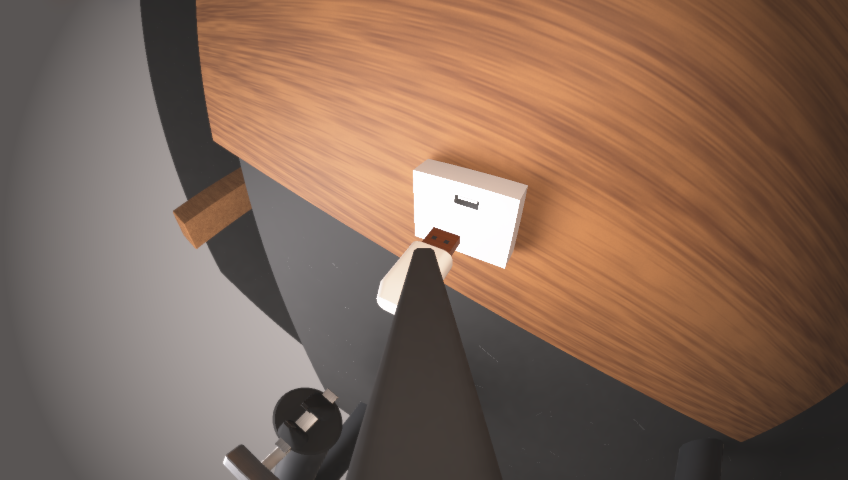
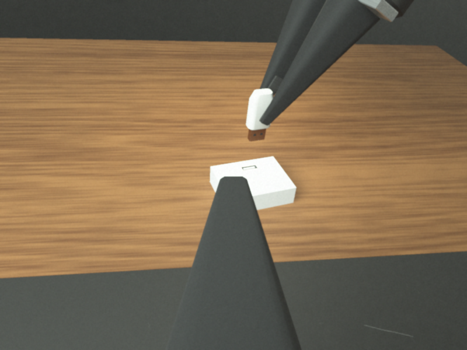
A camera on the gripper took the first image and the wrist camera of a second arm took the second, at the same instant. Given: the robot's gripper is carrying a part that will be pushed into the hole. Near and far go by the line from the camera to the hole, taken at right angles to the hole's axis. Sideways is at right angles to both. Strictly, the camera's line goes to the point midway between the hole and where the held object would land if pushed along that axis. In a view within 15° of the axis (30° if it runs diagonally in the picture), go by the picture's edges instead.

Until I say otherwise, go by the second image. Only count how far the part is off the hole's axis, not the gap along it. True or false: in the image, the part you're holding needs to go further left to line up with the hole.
True

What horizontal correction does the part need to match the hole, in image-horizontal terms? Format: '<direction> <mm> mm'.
left 2.5 mm

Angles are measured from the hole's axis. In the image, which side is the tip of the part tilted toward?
Left

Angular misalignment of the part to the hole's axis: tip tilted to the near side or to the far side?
far side

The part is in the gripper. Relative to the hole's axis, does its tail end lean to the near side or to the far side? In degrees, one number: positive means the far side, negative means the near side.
-4

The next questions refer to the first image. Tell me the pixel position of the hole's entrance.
(466, 202)

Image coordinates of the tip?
(446, 234)

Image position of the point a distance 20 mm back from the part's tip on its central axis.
(422, 268)

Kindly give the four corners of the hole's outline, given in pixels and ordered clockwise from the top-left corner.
(454, 194), (479, 201), (478, 210), (454, 202)

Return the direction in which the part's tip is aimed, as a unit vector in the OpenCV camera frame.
[0.49, -0.62, 0.61]

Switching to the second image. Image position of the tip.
(255, 139)

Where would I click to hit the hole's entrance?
(249, 167)

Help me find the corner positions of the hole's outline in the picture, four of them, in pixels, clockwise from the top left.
(240, 167), (255, 164), (258, 168), (243, 170)

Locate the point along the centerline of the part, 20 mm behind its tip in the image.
(259, 116)

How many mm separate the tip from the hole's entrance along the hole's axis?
26.0 mm

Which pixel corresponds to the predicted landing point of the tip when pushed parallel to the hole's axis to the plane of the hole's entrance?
(252, 167)

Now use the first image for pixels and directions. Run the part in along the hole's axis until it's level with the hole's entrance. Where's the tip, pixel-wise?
(471, 203)
